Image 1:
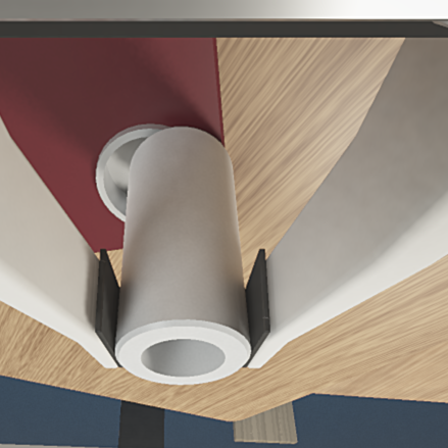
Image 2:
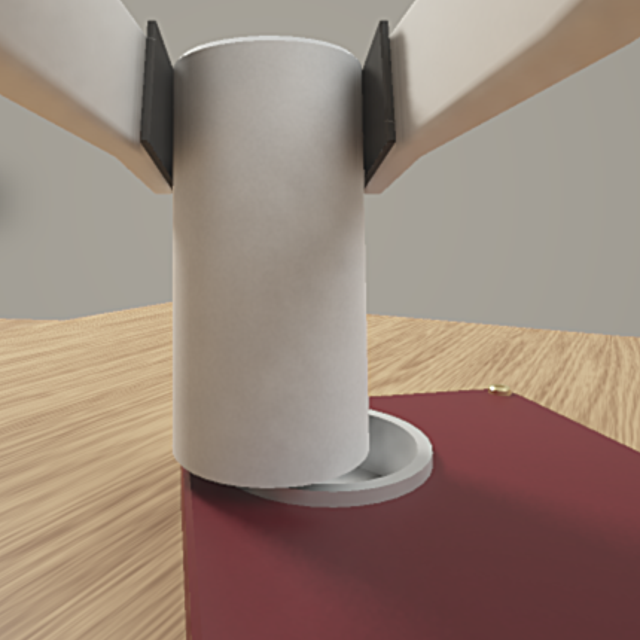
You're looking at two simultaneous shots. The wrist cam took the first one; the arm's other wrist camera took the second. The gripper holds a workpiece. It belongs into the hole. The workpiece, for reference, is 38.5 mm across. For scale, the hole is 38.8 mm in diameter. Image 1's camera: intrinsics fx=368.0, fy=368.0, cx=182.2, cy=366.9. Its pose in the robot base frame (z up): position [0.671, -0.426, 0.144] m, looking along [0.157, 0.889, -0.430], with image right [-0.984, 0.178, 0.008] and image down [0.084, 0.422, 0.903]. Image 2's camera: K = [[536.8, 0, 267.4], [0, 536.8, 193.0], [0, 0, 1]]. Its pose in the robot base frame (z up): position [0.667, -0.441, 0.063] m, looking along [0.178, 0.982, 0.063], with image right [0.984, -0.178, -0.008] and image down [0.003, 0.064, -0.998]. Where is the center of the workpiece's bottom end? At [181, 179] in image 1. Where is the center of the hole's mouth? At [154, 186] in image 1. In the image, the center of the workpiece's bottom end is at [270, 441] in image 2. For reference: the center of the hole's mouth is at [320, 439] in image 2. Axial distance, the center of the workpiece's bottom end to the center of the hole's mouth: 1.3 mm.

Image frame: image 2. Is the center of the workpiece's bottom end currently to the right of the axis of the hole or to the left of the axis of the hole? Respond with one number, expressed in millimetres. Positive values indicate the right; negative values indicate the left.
-10.1
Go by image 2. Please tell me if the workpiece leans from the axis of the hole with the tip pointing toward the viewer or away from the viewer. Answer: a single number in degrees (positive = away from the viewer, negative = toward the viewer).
0.0
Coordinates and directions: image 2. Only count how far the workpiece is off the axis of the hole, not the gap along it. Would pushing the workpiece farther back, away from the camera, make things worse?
No
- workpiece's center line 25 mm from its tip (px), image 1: [181, 228]
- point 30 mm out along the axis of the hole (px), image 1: [152, 245]
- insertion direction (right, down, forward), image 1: [-0.01, -0.90, 0.43]
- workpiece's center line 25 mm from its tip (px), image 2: [269, 313]
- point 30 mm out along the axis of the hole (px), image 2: [318, 292]
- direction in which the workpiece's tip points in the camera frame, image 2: [0.01, 1.00, -0.06]
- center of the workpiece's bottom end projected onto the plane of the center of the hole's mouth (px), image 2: [270, 447]
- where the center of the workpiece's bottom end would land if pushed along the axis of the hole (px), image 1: [181, 176]
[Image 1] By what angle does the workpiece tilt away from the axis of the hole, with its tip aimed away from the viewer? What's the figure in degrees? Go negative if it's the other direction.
0.0
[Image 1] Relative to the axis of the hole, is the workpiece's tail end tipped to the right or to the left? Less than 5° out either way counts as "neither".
neither
